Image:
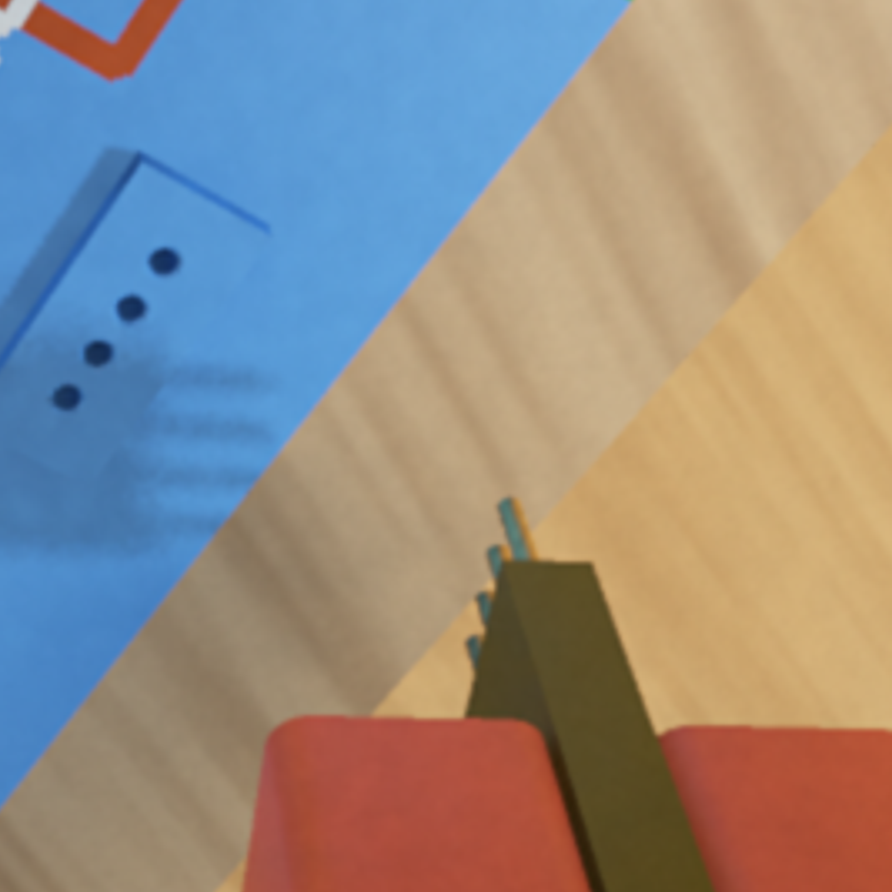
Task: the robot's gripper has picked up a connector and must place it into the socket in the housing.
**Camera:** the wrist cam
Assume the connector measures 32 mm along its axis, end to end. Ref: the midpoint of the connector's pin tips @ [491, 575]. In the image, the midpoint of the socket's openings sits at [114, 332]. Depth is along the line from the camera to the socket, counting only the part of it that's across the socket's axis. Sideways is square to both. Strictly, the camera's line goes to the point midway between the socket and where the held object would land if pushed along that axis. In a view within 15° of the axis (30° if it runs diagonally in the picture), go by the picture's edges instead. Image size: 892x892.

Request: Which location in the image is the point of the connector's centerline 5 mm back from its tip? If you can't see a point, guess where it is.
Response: [515, 652]
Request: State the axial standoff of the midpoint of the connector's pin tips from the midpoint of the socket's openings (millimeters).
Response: 6.5
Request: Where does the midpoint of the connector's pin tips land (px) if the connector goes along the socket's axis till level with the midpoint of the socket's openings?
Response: [456, 498]
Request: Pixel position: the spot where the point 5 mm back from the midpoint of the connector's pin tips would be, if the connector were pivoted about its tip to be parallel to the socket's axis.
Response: [522, 642]
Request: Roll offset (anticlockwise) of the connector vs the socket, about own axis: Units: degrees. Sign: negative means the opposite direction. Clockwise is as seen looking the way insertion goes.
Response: 30
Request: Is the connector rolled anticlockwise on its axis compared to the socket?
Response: Yes
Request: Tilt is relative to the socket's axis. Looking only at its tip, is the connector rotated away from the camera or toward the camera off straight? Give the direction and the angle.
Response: Toward the camera, 5°
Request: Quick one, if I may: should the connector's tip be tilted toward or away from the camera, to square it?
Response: Away
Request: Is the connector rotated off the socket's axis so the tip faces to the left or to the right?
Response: Right
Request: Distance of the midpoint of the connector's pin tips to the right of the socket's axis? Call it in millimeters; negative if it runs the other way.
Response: 11.7
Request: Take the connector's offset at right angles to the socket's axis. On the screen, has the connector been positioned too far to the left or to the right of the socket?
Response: It has been positioned too far to the right.
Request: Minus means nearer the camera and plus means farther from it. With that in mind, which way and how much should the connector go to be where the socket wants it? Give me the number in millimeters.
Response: -14.1 mm
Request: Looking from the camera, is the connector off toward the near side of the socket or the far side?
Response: Far side
